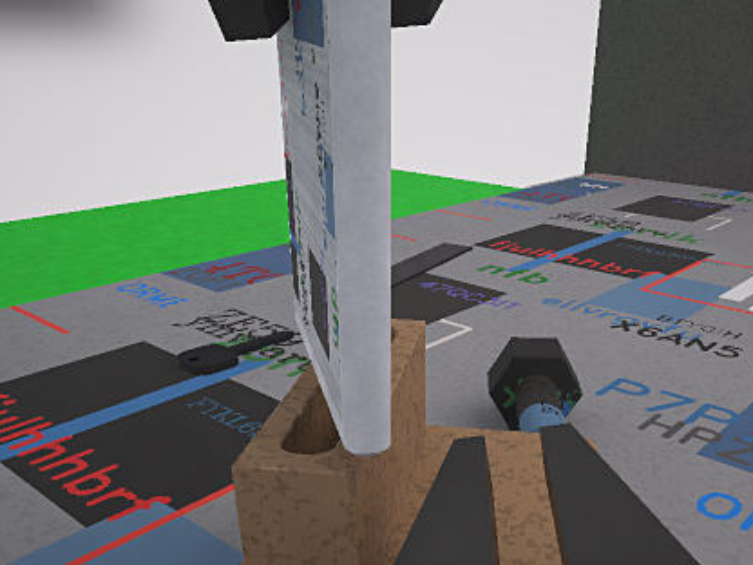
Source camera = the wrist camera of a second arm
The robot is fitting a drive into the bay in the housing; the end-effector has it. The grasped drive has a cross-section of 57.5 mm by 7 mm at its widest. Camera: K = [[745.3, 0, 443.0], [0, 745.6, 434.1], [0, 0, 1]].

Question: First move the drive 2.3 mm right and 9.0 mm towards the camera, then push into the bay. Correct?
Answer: No. That move goes the wrong way. Twist the drive 25° clockwise, as seen from its upper end. Move the drive 2.3 mm right and 9.0 mm away from the camera. Then guide it straight in.

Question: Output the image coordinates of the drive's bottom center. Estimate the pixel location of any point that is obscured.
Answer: (335, 378)

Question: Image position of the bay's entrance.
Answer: (348, 377)

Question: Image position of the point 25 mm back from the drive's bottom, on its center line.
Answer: (330, 238)

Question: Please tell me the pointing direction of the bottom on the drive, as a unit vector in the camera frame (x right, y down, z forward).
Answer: [-0.04, 0.87, 0.50]

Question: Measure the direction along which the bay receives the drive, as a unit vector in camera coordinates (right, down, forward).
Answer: [-0.01, 0.88, 0.47]

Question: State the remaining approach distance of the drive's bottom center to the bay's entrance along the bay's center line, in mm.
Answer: 3.7 mm

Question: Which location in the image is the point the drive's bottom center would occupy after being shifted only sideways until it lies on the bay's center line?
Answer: (347, 359)

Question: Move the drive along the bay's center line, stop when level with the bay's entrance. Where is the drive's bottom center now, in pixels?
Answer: (337, 397)

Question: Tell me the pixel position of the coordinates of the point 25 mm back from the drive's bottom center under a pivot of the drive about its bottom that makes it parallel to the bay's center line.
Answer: (327, 237)
